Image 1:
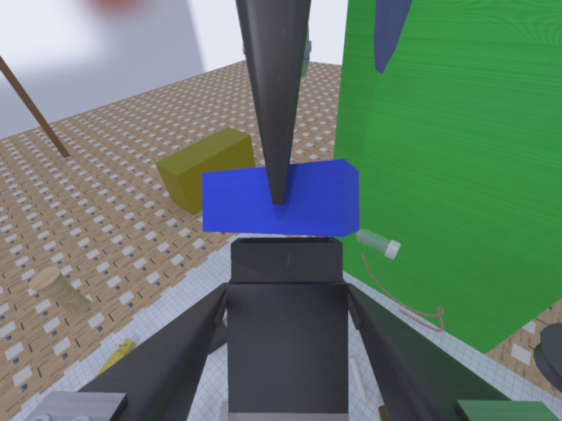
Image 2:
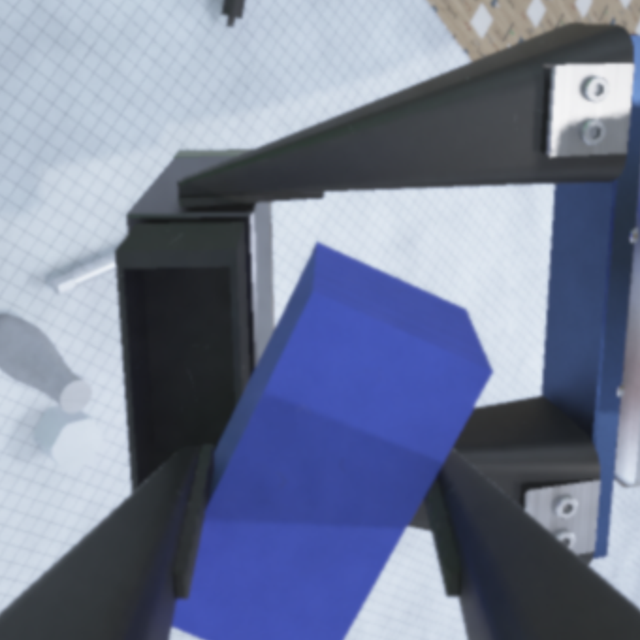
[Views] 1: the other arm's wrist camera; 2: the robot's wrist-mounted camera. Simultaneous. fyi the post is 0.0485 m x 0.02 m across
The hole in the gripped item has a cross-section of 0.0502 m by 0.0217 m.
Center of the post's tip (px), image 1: (286, 240)
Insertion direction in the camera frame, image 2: [0.01, -0.22, 0.98]
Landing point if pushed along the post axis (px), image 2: (317, 398)
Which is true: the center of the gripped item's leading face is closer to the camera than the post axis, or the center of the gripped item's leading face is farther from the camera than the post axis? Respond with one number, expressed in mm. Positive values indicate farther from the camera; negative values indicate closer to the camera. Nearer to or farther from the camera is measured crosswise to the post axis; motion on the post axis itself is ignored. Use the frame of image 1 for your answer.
-22.9
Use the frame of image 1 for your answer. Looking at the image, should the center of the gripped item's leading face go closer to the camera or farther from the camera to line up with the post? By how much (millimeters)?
22.9 mm farther
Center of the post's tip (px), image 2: (182, 387)
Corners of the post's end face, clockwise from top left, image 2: (114, 251), (236, 249), (246, 513), (132, 515)
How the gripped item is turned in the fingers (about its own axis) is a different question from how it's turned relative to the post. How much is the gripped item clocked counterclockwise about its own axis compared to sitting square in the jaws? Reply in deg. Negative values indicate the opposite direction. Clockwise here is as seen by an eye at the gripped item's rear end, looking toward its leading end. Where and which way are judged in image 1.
-26
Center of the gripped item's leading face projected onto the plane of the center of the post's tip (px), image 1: (280, 248)
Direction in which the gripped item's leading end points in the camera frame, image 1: [0.01, 1.00, -0.01]
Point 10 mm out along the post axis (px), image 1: (285, 218)
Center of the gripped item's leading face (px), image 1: (280, 231)
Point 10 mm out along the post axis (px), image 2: (173, 416)
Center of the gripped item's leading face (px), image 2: (318, 418)
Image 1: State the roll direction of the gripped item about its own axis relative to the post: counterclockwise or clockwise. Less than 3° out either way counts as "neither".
Clockwise
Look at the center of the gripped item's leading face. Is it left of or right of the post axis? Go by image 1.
Left
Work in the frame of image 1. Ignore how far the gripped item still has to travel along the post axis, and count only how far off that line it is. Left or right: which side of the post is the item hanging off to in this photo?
left
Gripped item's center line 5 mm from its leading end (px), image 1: (280, 218)
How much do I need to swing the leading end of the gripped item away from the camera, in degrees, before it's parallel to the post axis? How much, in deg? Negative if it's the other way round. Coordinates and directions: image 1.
2
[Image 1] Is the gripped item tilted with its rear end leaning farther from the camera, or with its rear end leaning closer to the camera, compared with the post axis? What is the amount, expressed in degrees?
2° farther
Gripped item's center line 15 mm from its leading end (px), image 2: (316, 469)
